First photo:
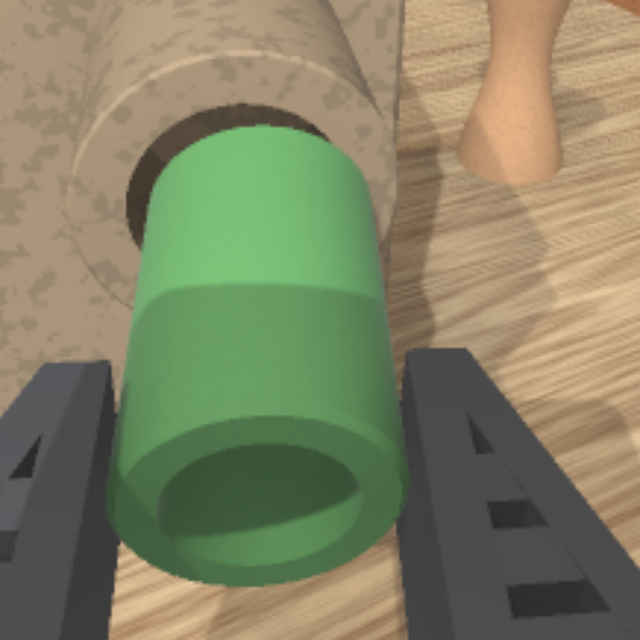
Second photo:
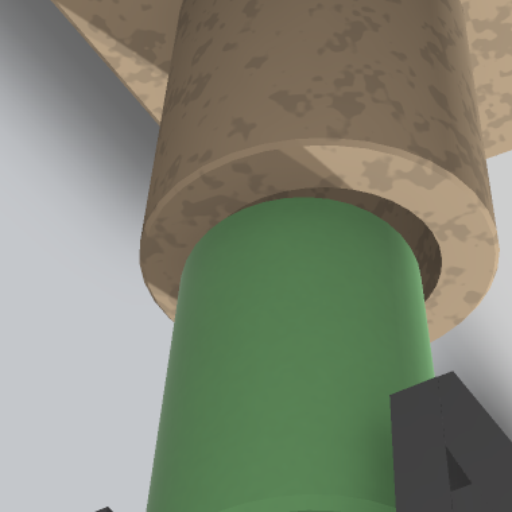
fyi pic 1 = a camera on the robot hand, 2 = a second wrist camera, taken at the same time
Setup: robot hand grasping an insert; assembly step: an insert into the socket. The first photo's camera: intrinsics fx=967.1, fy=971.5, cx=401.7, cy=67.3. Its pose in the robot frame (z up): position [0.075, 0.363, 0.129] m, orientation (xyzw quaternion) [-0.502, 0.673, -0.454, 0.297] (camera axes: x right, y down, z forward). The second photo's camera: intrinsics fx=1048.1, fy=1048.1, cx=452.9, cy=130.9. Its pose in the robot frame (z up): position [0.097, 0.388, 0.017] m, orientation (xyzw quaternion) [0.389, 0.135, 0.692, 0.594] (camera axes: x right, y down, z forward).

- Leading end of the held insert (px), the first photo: [262, 214]
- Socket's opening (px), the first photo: [240, 203]
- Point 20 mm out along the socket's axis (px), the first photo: [260, 347]
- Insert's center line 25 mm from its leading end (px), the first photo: [261, 456]
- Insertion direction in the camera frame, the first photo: [-0.22, -0.41, 0.88]
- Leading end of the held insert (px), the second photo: [302, 293]
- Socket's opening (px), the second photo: [323, 269]
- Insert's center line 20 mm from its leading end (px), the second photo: [301, 489]
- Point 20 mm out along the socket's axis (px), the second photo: [321, 487]
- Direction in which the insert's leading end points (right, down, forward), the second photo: [-0.12, -0.55, 0.83]
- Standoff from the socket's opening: 2 mm
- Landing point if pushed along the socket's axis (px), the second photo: [303, 274]
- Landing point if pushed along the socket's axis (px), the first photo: [260, 203]

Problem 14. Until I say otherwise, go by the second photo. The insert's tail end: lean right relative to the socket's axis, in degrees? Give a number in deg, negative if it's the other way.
1

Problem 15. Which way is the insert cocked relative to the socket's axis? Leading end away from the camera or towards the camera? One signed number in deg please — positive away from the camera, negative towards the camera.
10

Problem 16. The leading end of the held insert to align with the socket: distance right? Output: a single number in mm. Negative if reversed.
2

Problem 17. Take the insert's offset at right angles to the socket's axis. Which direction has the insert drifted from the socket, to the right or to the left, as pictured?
It has drifted to the left.

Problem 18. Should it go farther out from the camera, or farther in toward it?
Farther in toward the camera, 1 mm.

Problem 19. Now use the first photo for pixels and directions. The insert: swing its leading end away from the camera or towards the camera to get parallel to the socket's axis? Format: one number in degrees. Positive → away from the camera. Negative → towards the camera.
8

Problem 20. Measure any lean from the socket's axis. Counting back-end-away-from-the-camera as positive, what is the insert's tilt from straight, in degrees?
8 degrees
